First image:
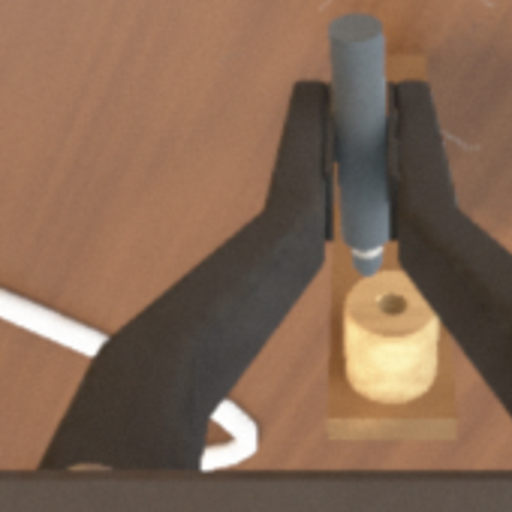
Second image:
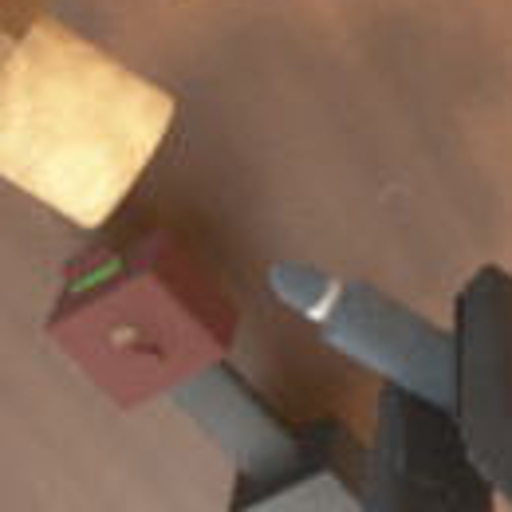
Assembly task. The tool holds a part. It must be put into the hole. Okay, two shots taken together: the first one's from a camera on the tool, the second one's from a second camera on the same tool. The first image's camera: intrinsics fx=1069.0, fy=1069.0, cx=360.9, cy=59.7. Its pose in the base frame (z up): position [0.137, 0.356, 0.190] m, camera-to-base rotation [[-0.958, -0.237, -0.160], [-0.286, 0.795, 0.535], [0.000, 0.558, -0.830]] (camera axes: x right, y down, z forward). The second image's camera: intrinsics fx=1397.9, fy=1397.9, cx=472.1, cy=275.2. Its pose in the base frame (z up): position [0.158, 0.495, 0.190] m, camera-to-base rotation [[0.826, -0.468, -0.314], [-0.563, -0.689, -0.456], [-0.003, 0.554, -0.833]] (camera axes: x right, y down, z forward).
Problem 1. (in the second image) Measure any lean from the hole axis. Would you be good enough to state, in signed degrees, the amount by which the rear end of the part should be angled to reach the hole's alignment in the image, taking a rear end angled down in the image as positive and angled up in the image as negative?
+2°

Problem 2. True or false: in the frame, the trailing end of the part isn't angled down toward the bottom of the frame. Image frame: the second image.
True

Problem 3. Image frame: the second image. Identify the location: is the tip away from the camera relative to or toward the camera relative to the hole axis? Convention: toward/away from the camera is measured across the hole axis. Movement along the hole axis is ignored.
toward

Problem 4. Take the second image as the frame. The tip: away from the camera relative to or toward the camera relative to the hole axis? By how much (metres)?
0.0083 m toward

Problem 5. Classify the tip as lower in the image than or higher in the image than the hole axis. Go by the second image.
lower

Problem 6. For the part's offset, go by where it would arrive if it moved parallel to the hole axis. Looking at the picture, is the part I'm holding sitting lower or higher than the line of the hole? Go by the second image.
lower
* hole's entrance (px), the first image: (392, 303)
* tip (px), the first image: (367, 272)
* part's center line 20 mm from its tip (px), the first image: (361, 151)
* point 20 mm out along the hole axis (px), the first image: (394, 196)
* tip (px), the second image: (275, 268)
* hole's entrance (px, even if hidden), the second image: (133, 164)
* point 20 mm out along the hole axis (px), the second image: (319, 284)
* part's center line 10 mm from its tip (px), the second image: (371, 326)
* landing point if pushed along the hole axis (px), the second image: (137, 180)
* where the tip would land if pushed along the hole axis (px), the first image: (367, 344)
